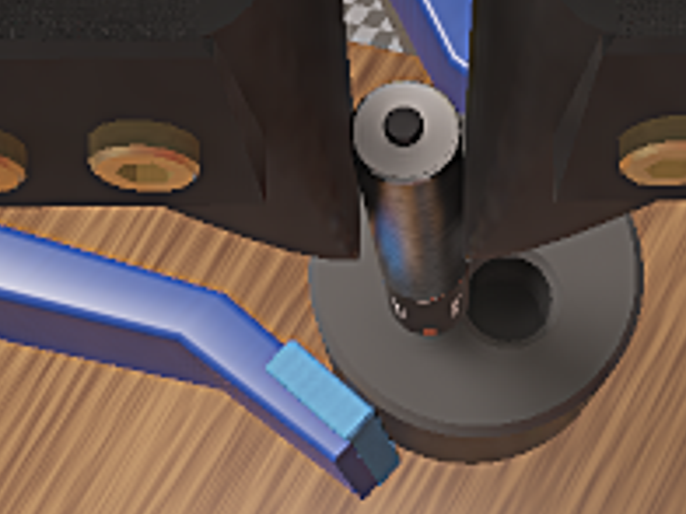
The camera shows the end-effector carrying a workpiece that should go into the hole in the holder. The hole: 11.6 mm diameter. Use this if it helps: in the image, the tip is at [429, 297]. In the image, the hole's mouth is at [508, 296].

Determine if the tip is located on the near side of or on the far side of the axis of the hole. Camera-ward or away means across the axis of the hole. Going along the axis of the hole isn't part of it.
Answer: near side
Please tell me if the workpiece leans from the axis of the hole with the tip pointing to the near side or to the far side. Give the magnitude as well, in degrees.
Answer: 3° to the near side
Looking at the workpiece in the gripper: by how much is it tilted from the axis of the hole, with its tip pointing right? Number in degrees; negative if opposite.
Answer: 4
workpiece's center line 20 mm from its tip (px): [419, 235]
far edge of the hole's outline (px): [515, 254]
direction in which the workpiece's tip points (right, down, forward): [0.03, 0.21, 0.98]
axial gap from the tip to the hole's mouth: 0.6 mm
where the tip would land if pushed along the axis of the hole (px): [429, 298]
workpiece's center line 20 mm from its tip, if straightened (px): [430, 247]
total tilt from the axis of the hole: 5°
